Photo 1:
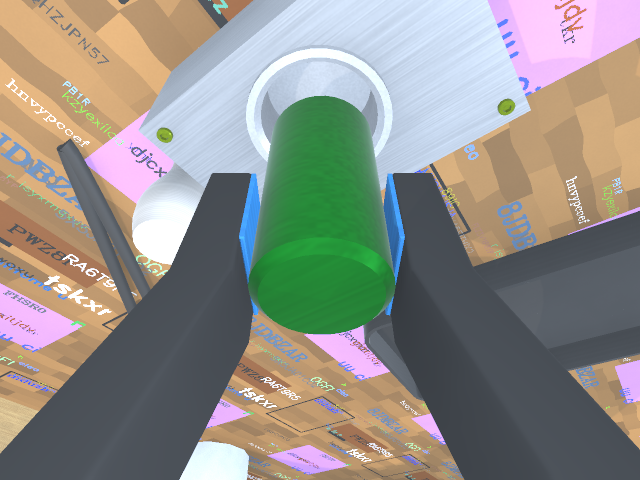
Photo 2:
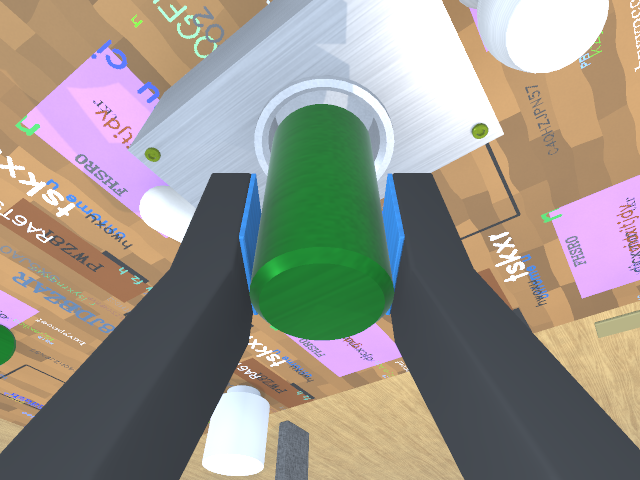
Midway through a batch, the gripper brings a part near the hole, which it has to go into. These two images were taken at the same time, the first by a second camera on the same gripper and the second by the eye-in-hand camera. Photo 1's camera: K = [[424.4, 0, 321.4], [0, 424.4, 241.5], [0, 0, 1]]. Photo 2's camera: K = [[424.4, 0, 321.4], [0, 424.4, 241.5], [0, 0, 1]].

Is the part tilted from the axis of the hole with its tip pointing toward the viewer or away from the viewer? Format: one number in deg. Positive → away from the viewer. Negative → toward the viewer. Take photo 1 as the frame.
+1
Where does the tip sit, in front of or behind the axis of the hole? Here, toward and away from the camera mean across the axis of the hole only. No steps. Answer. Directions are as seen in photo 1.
behind
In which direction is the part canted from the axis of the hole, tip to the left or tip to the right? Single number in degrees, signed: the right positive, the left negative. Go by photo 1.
0
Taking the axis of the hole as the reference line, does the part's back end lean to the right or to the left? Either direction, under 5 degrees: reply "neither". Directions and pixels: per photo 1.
neither
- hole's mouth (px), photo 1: (319, 123)
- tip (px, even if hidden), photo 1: (321, 139)
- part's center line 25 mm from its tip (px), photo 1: (321, 194)
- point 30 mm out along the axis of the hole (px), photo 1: (320, 188)
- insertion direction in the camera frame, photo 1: [-0.01, -0.71, 0.70]
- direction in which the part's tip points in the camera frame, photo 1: [0.00, -0.70, 0.72]
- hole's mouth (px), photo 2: (324, 147)
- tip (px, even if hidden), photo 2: (321, 146)
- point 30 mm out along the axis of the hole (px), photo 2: (323, 211)
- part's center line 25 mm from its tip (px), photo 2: (321, 201)
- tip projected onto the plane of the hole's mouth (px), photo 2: (321, 139)
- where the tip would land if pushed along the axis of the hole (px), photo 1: (321, 131)
